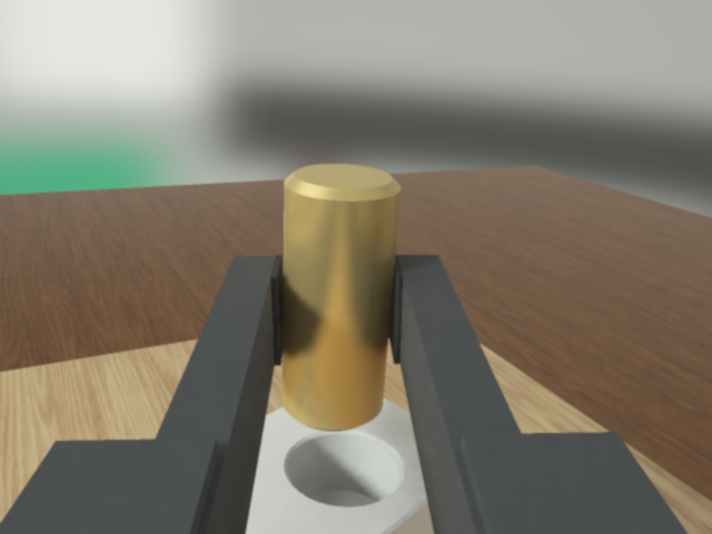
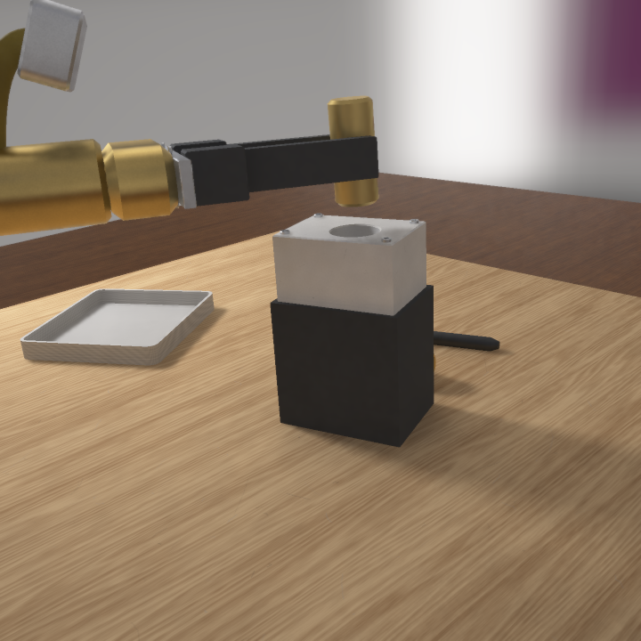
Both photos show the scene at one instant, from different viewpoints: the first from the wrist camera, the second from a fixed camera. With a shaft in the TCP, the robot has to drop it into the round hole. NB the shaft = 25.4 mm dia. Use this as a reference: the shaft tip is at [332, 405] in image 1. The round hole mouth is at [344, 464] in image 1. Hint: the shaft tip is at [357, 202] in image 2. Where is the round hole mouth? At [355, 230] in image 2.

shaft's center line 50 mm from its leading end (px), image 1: [341, 215]
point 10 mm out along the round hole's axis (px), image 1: [346, 431]
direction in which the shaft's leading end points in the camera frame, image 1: [-0.05, 0.92, 0.38]
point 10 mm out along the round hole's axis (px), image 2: [354, 213]
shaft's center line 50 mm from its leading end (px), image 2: [350, 114]
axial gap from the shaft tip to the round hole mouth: 15.2 mm
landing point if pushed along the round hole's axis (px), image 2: [358, 228]
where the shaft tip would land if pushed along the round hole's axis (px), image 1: [329, 456]
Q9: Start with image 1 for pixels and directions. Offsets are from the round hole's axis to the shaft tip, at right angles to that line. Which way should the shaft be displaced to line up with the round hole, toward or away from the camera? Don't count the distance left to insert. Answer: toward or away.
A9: toward
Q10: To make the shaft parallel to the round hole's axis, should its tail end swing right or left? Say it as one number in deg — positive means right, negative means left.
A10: 0.6
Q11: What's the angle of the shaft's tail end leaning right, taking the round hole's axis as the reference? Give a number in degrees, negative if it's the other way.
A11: -0.6
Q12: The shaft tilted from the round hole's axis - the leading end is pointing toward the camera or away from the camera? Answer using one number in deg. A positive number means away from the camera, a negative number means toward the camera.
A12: 1.8
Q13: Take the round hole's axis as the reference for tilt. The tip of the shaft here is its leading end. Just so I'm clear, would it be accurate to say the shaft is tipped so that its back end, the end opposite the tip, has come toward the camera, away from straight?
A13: Yes
